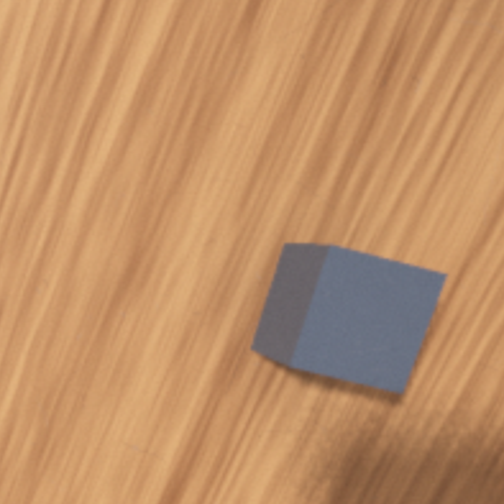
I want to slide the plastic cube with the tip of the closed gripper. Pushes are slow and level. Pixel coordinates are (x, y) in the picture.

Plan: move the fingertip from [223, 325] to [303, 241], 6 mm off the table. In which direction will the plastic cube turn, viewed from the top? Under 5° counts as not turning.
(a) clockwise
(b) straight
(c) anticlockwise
a
